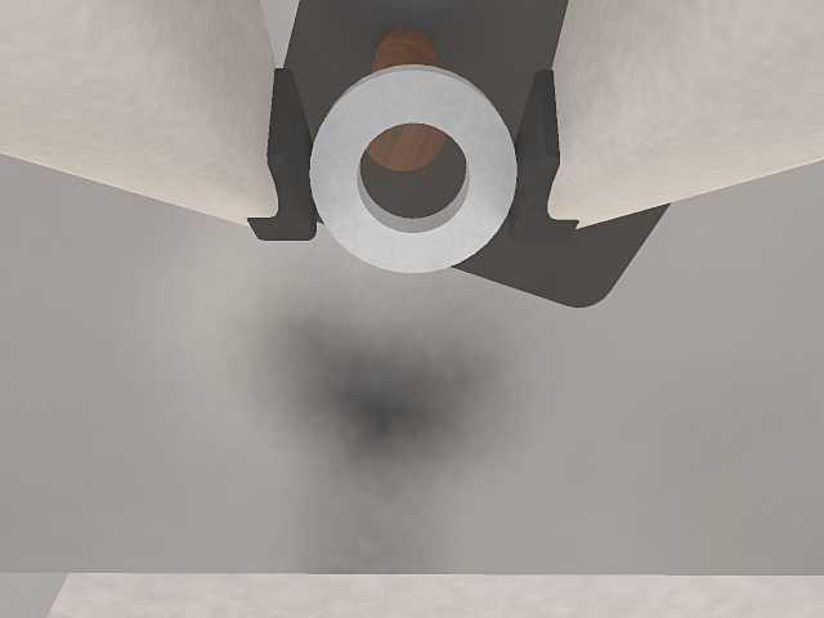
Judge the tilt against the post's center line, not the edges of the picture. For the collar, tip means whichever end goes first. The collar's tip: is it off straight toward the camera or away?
Away, by 5°.
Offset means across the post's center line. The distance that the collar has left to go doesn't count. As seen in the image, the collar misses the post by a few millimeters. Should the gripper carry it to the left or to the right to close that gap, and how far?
To the left, 1.3 mm
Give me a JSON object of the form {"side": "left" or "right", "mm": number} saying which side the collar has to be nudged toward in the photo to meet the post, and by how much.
{"side": "left", "mm": 1.3}
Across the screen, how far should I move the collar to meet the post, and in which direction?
1.3 mm to the left
